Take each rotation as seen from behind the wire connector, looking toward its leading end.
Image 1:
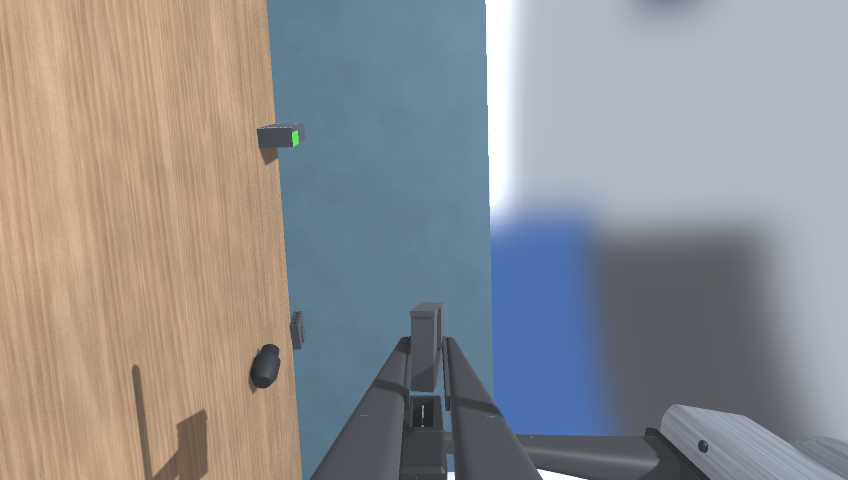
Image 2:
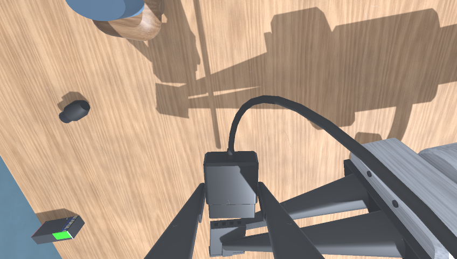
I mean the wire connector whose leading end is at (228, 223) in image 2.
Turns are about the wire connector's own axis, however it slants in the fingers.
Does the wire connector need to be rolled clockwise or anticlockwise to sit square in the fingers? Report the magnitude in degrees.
8 degrees anticlockwise
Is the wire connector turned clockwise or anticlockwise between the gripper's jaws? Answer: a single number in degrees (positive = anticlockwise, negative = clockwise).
-8
